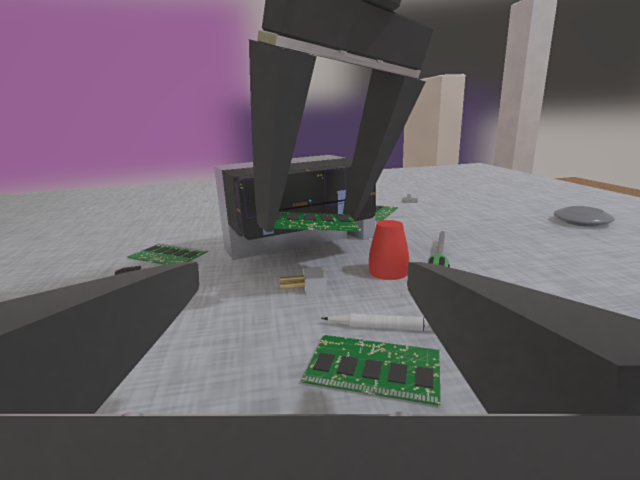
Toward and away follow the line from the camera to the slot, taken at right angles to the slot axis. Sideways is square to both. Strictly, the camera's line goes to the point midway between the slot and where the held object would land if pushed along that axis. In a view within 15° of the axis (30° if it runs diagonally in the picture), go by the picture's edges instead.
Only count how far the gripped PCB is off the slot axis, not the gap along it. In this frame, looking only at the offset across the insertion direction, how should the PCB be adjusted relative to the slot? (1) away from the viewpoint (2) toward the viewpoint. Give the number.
1

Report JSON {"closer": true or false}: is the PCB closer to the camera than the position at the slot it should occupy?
{"closer": true}

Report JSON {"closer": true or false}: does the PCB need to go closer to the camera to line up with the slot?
{"closer": false}

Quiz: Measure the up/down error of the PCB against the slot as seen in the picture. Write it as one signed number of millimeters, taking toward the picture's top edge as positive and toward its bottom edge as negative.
-7.6 mm

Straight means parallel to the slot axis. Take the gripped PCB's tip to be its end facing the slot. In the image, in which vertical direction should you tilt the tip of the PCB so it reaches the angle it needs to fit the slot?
Down

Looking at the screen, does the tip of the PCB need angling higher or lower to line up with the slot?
Lower

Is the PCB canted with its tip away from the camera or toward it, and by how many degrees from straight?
Tip away from the camera, 16.3°

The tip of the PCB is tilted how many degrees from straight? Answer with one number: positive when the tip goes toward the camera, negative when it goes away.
-16.3°

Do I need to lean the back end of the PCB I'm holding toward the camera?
No.

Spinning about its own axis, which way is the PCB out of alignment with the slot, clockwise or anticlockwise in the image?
It's out clockwise.

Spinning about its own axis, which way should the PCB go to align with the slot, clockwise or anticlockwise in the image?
It should go anticlockwise.
